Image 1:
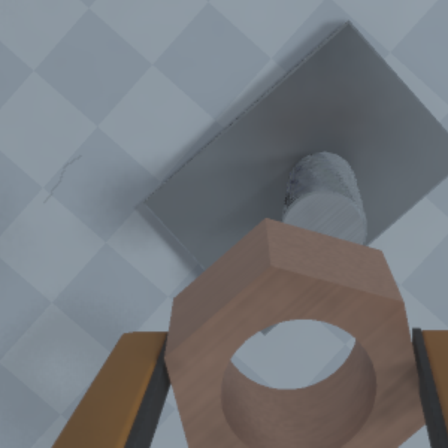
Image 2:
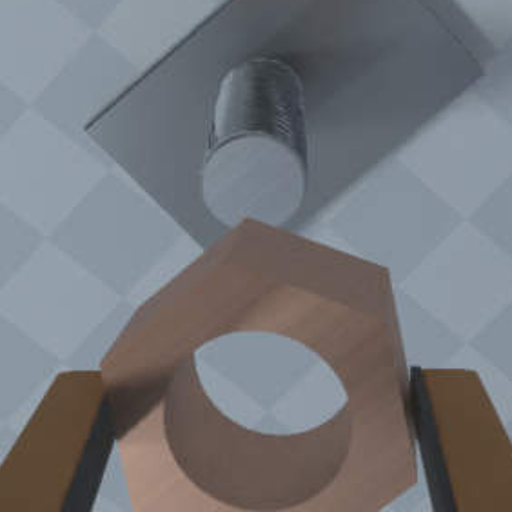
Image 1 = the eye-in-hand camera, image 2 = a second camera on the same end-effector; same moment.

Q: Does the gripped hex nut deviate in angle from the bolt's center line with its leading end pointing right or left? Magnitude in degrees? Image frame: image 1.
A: Left, 6 degrees

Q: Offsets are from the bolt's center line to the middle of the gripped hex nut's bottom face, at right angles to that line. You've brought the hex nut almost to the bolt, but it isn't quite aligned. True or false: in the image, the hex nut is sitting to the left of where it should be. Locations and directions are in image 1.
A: True

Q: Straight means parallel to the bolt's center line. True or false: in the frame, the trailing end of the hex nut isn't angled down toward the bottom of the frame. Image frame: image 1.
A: False

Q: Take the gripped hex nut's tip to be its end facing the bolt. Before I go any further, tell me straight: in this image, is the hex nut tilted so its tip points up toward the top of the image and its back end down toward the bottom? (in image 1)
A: Yes

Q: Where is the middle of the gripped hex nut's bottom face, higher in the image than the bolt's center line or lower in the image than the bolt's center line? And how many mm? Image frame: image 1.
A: Higher, 0.3 mm

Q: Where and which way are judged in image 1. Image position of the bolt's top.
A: [323, 233]

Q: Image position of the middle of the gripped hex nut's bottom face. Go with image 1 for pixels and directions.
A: [290, 327]

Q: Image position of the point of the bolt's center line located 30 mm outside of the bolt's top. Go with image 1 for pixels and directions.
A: [324, 276]

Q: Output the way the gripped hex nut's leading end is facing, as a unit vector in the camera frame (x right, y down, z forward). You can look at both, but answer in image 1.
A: [-0.10, -0.21, 0.97]

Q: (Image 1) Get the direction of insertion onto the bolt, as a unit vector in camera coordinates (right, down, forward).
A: [0.00, -0.08, 1.00]

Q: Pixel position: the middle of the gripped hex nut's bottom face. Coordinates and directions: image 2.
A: [276, 356]

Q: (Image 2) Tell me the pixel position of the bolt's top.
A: [253, 184]

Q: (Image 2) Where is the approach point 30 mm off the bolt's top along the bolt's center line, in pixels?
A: [244, 260]

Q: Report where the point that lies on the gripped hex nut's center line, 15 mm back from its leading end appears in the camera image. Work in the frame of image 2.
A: [259, 413]

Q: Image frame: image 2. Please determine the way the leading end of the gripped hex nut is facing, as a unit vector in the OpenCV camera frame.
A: [0.10, -0.14, 0.99]

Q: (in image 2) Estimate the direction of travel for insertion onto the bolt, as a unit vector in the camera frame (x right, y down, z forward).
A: [0.00, -0.27, 0.96]

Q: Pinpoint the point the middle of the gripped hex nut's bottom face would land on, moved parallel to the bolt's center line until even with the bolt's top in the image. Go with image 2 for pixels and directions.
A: [282, 186]

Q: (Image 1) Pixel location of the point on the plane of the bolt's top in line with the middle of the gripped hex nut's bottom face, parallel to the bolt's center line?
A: [299, 232]
